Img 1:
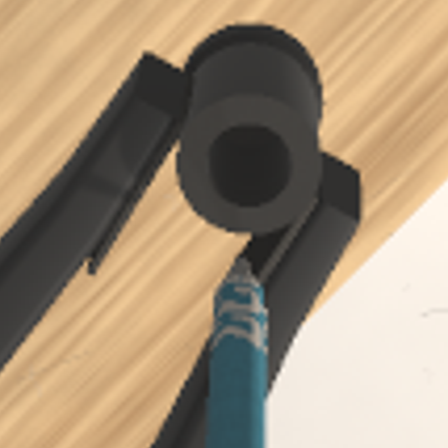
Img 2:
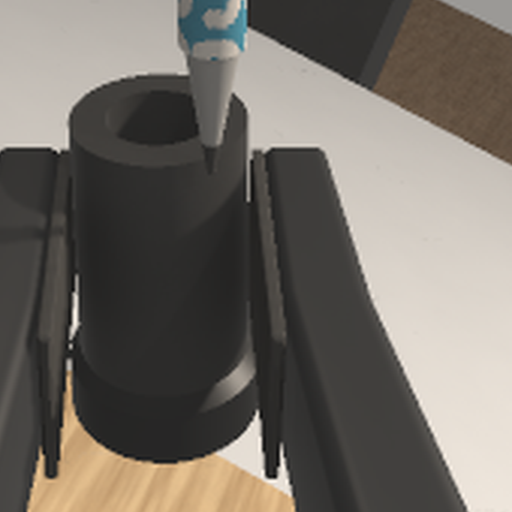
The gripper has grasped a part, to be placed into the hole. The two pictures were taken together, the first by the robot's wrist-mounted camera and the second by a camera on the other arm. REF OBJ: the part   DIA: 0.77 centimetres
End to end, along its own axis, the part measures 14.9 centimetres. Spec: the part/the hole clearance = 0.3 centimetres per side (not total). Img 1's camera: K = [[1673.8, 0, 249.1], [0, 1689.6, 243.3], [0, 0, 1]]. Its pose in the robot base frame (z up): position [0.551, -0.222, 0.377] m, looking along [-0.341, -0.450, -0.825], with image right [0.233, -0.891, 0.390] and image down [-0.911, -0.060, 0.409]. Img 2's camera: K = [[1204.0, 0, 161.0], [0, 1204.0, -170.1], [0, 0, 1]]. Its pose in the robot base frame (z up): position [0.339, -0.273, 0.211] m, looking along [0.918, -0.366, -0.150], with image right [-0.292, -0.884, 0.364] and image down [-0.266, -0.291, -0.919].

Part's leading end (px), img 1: [240, 254]
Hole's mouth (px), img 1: [248, 165]
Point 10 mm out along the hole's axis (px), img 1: [248, 186]
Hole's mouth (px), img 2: [158, 116]
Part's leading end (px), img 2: [210, 172]
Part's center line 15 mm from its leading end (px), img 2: [212, 60]
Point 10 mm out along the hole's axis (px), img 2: [156, 46]
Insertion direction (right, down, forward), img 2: [0.03, 0.96, 0.29]
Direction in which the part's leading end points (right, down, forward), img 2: [0.00, 0.95, 0.32]
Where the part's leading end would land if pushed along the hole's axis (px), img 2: [210, 173]
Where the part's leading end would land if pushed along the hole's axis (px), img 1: [240, 253]
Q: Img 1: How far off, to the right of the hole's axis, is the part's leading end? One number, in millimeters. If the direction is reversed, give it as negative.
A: -1.0
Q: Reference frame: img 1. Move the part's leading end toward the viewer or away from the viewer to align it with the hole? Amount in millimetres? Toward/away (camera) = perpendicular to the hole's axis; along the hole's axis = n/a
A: Toward, 14.7 mm
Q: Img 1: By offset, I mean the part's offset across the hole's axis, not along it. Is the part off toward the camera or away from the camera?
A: away from the camera
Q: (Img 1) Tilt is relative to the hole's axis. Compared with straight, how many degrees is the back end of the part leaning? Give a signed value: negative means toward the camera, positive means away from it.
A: +2°
